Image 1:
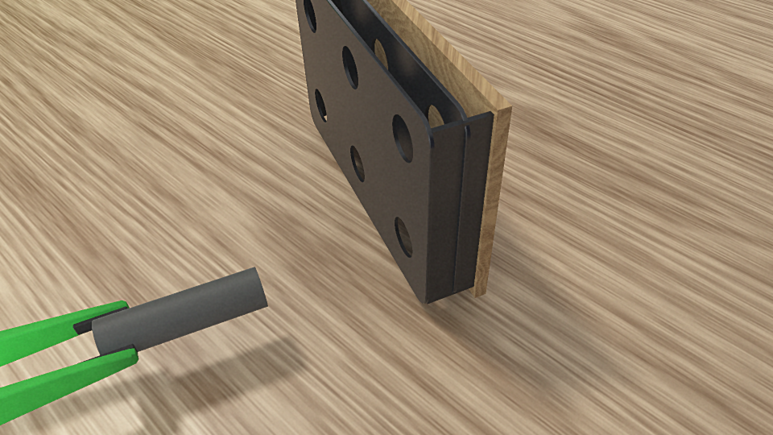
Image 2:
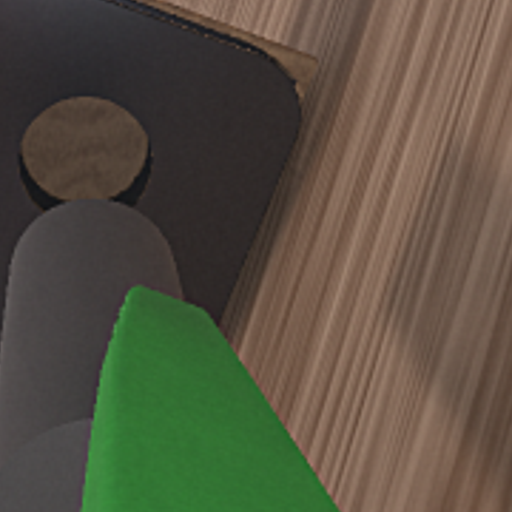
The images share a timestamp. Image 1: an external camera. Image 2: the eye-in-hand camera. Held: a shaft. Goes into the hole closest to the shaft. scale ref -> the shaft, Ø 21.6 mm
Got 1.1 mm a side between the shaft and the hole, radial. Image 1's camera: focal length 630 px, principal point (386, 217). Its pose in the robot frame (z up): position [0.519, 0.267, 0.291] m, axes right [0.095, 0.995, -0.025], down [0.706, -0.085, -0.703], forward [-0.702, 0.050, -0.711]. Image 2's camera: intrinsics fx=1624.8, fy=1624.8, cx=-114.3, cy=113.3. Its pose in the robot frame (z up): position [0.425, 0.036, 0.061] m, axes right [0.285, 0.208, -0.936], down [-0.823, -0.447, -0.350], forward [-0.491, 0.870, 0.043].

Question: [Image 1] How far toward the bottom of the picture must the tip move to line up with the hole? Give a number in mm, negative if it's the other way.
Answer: -0.5
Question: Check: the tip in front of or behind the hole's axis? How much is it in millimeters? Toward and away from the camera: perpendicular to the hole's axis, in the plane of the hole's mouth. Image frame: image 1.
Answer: In front, 0.7 mm
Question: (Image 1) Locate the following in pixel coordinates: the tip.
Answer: (261, 286)
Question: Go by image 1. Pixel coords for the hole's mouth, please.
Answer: (403, 237)
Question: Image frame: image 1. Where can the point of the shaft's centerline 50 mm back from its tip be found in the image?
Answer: (163, 320)
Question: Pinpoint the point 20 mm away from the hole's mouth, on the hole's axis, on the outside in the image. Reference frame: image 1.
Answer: (369, 248)
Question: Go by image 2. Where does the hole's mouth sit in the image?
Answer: (85, 162)
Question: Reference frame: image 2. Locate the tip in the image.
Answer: (92, 279)
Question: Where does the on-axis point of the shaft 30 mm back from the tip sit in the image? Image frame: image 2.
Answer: (96, 351)
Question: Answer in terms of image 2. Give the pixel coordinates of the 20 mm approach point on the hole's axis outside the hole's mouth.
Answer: (86, 186)
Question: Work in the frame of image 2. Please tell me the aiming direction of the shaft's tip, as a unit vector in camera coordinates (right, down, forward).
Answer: [0.11, -0.17, 0.98]
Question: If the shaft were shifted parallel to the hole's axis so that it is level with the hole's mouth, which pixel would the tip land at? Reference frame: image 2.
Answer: (85, 157)
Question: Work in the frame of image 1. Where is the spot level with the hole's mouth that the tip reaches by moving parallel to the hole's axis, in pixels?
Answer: (403, 238)
